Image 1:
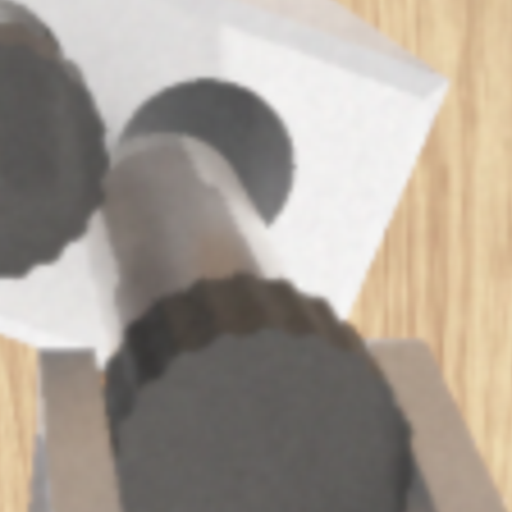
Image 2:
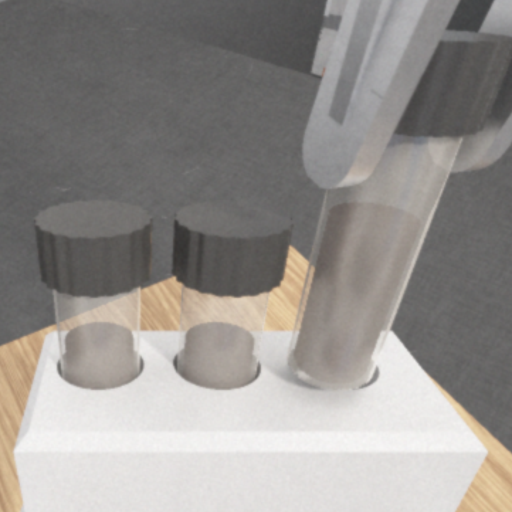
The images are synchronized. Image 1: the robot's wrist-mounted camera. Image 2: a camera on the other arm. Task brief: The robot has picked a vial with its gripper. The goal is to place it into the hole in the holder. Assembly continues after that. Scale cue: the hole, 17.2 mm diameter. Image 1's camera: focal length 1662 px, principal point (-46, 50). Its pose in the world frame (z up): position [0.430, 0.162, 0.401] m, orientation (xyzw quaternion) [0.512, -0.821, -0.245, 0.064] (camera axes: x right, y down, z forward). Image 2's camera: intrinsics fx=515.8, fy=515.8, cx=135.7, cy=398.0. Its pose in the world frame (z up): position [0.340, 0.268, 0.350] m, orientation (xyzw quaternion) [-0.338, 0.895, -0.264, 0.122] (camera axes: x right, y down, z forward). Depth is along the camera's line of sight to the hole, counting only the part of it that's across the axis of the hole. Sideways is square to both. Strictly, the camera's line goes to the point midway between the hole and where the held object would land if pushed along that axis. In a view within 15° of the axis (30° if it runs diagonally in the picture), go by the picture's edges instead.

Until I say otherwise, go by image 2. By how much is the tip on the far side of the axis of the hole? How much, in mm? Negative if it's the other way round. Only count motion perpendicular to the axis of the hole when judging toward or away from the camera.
-5
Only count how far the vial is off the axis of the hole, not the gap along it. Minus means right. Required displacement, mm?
-1 mm
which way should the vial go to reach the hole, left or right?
right
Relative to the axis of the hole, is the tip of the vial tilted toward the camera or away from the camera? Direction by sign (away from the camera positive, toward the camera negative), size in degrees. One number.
1.7
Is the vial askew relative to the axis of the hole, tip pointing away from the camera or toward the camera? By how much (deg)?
1.7 degrees away
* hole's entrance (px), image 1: (204, 168)
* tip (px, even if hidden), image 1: (159, 209)
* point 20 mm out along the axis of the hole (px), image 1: (242, 231)
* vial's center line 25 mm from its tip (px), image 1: (200, 313)
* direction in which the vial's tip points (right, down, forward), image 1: [-0.01, -0.23, 0.97]
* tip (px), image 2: (327, 367)
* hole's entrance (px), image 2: (333, 364)
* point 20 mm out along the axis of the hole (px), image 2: (359, 267)
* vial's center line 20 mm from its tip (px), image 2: (358, 267)
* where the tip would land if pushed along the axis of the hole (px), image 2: (324, 377)
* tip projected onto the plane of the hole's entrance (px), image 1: (156, 202)
